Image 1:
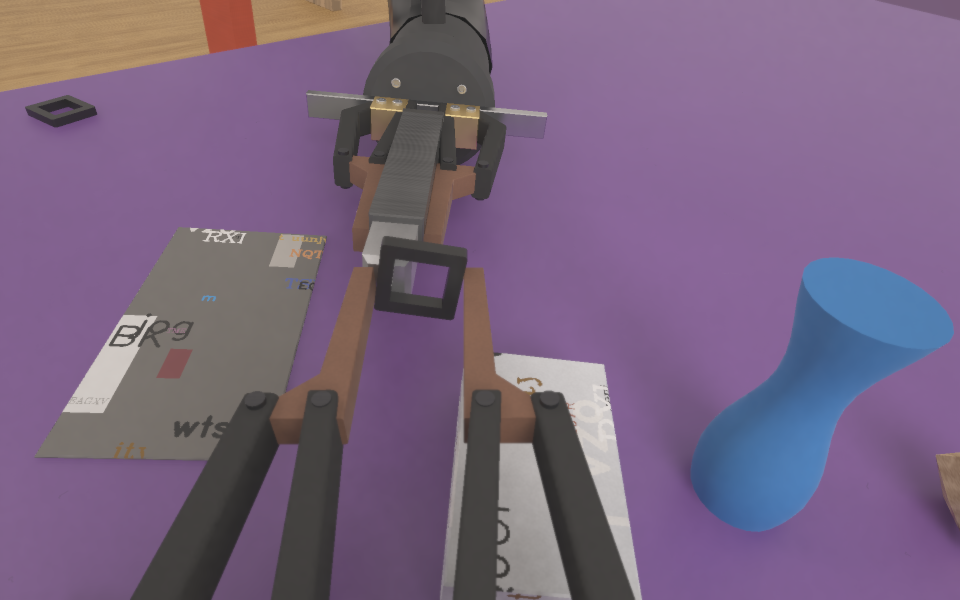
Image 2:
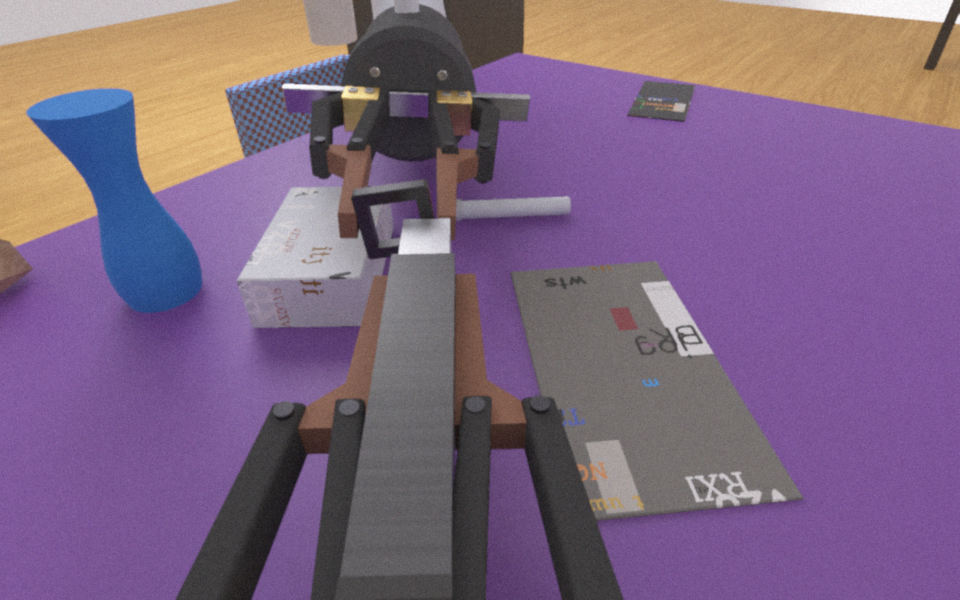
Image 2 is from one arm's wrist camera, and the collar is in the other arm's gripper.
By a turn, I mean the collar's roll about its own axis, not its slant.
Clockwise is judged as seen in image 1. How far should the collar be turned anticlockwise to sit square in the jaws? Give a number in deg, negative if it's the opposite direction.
10
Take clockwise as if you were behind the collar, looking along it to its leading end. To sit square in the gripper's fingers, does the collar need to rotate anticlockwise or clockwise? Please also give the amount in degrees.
anticlockwise, 10 degrees
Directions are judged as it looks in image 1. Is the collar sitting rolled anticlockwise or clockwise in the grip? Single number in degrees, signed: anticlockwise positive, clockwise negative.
-10
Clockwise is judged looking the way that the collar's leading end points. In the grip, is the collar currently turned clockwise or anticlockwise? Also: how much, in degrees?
clockwise, 10 degrees
